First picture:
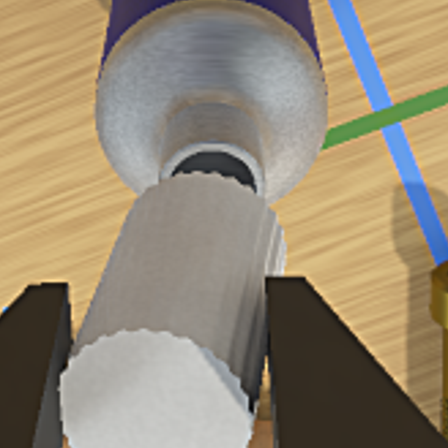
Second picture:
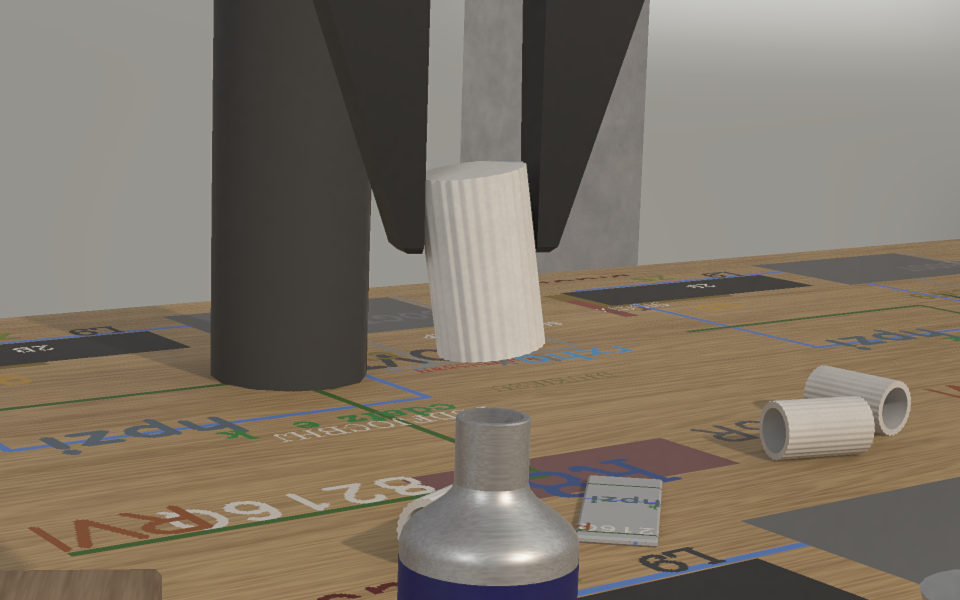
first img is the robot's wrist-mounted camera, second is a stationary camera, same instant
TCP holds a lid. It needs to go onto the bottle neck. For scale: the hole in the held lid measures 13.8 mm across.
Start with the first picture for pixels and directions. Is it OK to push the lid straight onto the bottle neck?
Not yet. Swing the lid's back end 8.7° to the right, pivoting on its leading end. Shift the lid 1 mm to the right and 1 mm nearer to the camera. Then push it straight on.
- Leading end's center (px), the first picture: (204, 244)
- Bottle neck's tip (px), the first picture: (212, 190)
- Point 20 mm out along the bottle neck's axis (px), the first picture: (212, 279)
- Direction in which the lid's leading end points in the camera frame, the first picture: [0.15, -0.37, 0.92]
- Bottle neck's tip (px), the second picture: (493, 415)
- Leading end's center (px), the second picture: (491, 347)
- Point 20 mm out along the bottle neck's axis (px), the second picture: (497, 297)
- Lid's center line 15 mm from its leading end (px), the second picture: (481, 258)
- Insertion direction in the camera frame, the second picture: [-0.03, 0.99, 0.17]
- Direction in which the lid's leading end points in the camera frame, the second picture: [0.11, 0.97, 0.23]
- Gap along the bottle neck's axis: 12 mm
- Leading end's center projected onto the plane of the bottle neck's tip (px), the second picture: (489, 416)
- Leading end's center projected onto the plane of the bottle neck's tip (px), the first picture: (204, 194)
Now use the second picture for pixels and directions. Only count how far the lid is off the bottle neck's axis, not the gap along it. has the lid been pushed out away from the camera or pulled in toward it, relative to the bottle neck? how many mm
pulled in toward the camera, 1 mm
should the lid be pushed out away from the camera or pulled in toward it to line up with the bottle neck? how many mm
pushed out away from the camera, 1 mm
